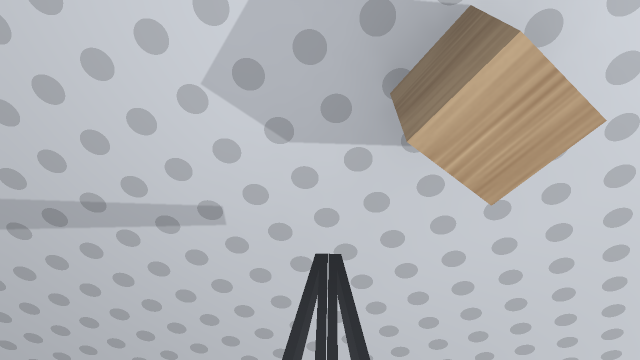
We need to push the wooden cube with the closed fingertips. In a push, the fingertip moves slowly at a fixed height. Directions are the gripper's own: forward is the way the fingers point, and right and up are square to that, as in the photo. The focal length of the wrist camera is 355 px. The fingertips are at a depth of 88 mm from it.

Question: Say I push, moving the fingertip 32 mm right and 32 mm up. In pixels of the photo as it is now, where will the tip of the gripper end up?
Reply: [493, 154]

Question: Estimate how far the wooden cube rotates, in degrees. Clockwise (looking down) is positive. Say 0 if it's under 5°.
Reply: -31

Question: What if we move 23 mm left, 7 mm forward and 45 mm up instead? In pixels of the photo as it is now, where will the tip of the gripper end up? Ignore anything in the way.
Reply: [215, 73]

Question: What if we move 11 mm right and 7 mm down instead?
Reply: [371, 282]
